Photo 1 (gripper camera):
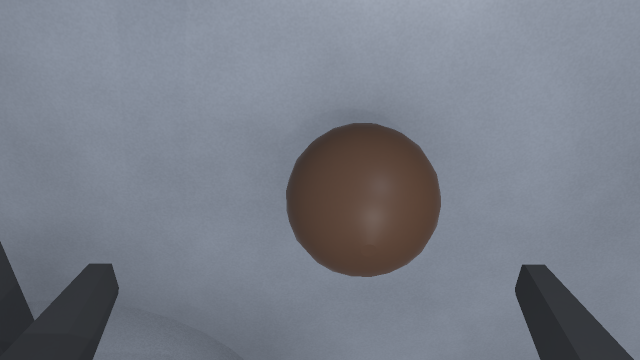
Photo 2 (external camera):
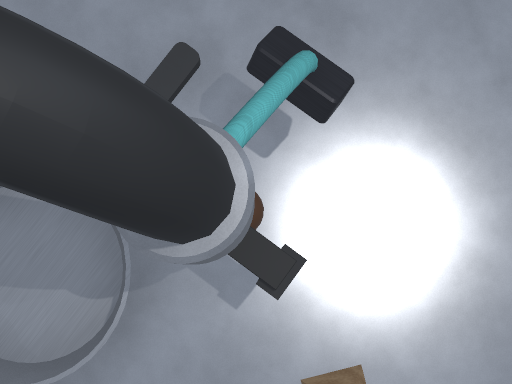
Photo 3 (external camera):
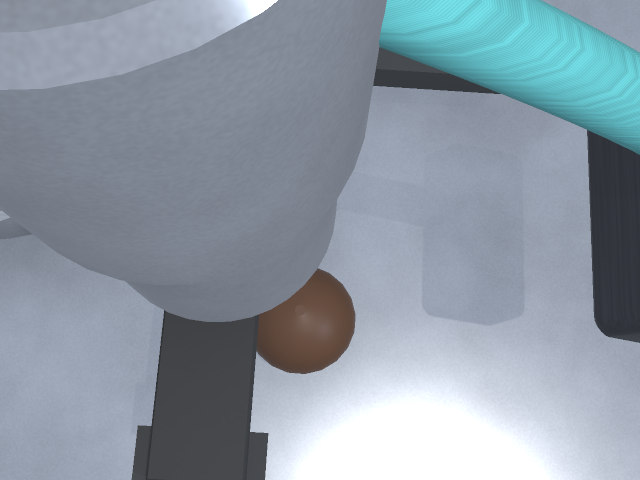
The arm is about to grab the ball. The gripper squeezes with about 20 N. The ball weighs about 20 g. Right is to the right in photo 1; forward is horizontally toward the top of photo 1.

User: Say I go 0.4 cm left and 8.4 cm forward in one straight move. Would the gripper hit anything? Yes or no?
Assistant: No
